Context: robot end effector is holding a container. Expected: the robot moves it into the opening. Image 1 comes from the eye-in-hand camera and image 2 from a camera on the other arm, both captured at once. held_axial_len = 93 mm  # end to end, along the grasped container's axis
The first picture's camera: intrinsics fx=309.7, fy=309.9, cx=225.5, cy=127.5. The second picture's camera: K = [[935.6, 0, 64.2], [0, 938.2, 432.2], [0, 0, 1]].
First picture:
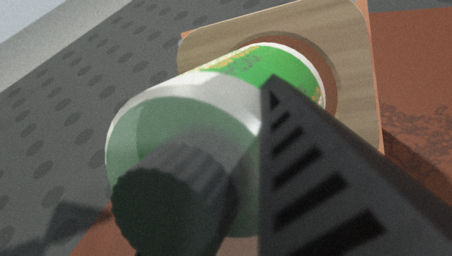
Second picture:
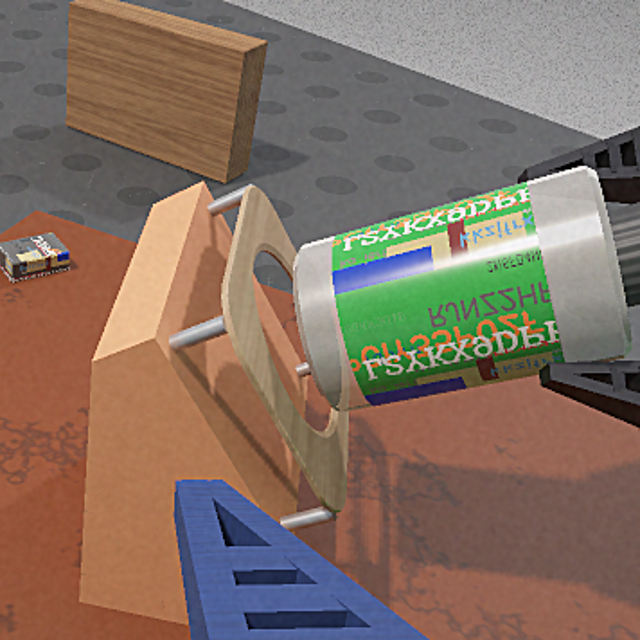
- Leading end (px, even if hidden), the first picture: (266, 100)
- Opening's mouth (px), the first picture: (272, 99)
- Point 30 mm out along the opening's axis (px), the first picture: (256, 112)
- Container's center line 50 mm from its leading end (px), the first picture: (230, 142)
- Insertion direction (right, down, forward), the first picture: [0.35, -0.26, 0.90]
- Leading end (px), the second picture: (318, 330)
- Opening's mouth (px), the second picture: (297, 339)
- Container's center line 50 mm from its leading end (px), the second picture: (491, 289)
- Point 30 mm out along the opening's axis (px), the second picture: (391, 306)
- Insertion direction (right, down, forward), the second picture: [-0.82, 0.28, 0.50]
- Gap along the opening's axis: 7.5 mm
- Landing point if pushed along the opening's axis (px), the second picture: (295, 338)
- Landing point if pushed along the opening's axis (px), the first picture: (270, 97)

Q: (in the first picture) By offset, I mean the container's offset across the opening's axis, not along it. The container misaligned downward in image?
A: No

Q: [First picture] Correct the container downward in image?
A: Yes

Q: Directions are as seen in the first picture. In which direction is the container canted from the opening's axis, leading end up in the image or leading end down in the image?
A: Up
